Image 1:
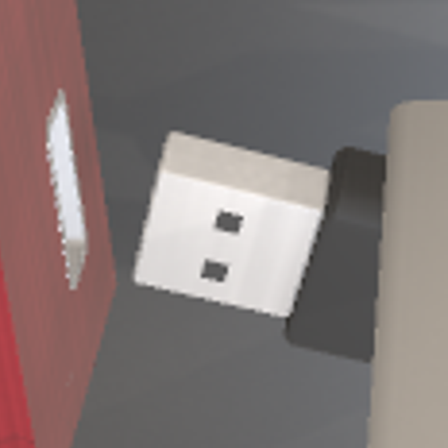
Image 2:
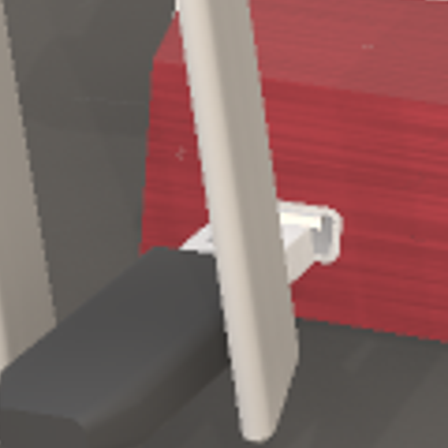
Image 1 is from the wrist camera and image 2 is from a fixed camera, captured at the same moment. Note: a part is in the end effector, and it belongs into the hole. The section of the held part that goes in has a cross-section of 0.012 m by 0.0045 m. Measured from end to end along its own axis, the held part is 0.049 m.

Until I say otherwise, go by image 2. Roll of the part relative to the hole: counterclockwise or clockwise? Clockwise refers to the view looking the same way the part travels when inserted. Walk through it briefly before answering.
Across its tip, its midline runs from (264, 219) to (268, 256)
Matched to the hole, that would run from (267, 220) to (264, 256)
So it's rolled about 12° counterclockwise
So: counterclockwise

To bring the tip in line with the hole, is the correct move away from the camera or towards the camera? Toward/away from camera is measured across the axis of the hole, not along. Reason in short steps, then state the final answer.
Image 2: tip at (266, 238), hole at (277, 227)
Image 1: tip at (149, 207), hole at (67, 191)
Let g be the gap along the axis, d the offset away from image 2's camera, and s the offset to the right in image 2
s ≈ -0.8 mm
In image 2 it looks 1.6 mm out along the axis: 0.5 g + 0.87 d = 1.6
In image 1 it looks 5.8 mm out along the axis: 0.98 g + 0.21 d - 0.07 s = 5.8
Solving: g = 6.2 mm, d = -1.7 mm
So: away

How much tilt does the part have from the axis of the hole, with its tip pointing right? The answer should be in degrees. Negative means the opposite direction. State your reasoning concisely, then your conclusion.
Tip at (266, 238)
30 mm back along its center line: (133, 353)
If it were straight, that would be at (216, 377)
The difference has a component of 86.5 px left
At about 9.67 px/mm, that's 86.5 / 9.67 = 8.9 mm
Its back end leans asin(8.9 / 30) = 17° that way, so its tip points right
So: 17
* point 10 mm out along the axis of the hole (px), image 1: (204, 188)
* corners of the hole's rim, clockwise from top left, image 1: (61, 98), (84, 243), (72, 281), (48, 133)
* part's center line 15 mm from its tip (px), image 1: (349, 255)
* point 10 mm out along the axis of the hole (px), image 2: (262, 270)
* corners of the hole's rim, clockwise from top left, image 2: (224, 199), (333, 216), (330, 256), (221, 238)
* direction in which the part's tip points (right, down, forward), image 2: [0.51, -0.24, 0.83]
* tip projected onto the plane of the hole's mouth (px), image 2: (275, 212)
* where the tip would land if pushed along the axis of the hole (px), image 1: (63, 209)

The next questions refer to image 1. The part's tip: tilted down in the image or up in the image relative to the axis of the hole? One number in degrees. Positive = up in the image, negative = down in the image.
15

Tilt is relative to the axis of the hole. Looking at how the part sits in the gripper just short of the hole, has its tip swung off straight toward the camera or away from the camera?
Its tip has swung 9° toward the camera.

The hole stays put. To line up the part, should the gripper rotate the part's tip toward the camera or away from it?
Rotate the tip 9° away from the camera.
